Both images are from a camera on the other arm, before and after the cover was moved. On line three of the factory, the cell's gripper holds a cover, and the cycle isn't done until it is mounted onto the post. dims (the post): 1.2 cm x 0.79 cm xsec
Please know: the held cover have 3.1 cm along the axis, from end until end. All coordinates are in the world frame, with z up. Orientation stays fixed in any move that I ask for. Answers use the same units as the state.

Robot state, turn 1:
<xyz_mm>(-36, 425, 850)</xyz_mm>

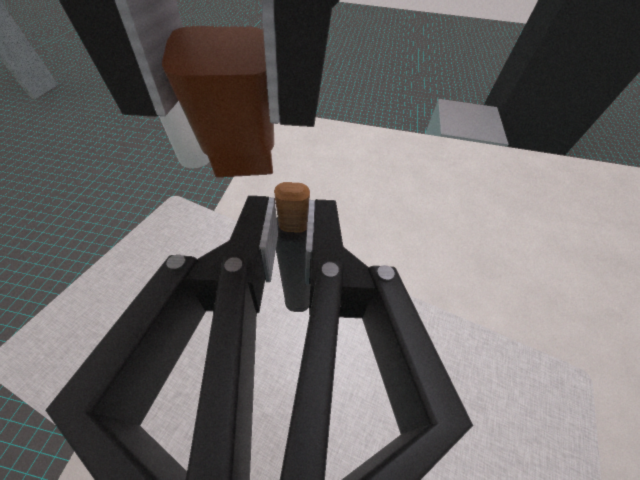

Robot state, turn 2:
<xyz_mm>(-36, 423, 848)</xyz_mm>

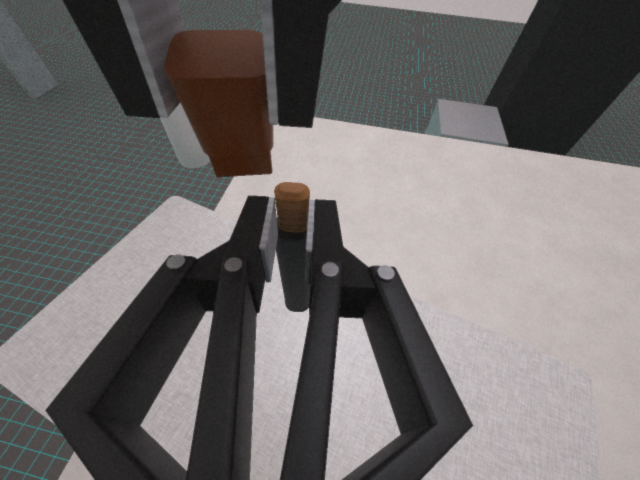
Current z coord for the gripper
848 mm
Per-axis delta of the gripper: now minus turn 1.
(0, -2, -2)
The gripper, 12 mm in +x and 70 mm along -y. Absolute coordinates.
(-24, 353, 848)
